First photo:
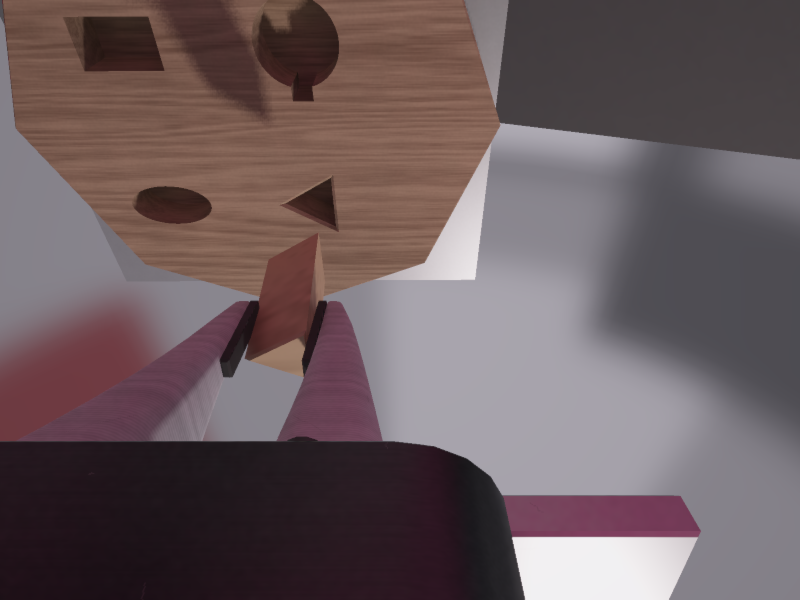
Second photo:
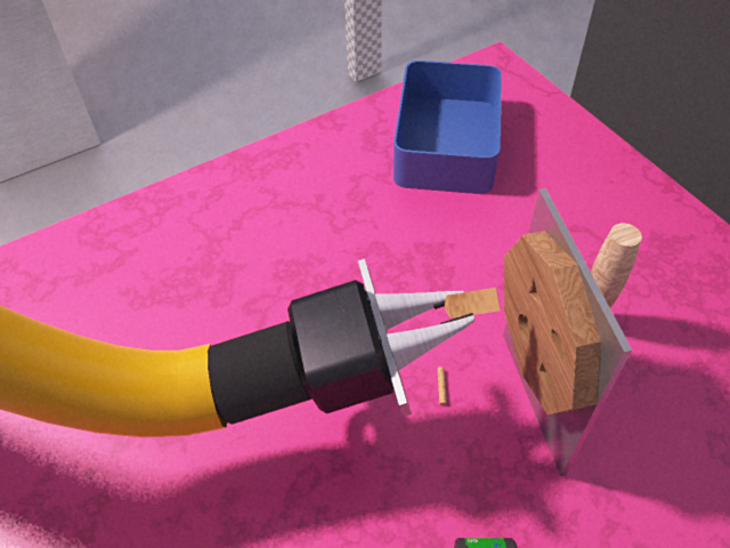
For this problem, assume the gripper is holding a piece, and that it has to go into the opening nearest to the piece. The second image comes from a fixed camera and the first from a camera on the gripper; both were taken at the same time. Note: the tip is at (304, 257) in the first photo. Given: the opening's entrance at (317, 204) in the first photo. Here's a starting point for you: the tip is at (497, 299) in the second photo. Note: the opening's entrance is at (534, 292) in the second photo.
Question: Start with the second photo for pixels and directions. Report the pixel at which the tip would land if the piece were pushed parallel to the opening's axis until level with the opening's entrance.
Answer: (533, 292)

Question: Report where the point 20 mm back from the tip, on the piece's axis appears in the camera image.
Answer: (470, 303)

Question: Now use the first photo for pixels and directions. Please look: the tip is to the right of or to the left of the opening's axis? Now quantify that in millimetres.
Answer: 0.1 mm left

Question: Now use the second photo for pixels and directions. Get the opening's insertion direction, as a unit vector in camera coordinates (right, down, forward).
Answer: [0.97, -0.19, 0.12]

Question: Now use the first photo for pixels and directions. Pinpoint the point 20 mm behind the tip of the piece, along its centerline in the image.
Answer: (297, 305)

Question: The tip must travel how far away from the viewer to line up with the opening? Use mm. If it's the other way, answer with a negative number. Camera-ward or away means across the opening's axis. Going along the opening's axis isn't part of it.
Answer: 0.2

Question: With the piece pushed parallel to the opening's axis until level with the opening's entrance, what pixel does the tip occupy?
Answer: (317, 204)

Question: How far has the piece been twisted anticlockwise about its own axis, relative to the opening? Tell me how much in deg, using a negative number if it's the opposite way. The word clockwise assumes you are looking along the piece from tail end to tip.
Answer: 0

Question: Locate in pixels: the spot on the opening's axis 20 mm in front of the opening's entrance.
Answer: (308, 240)

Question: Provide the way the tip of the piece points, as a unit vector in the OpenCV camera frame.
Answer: [-0.05, -0.66, 0.75]

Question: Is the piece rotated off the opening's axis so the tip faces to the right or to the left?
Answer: Left

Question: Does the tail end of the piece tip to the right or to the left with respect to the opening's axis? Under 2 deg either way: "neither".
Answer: Right
